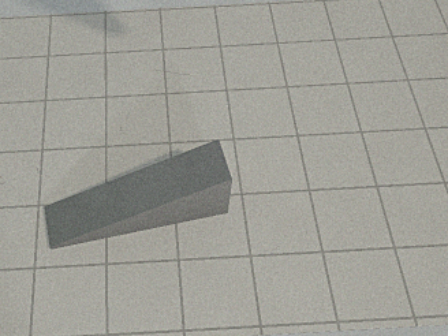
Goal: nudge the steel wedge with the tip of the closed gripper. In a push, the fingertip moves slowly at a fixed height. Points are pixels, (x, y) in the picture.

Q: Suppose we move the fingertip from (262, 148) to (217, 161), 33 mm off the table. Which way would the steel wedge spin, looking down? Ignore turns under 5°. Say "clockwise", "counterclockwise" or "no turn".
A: no turn
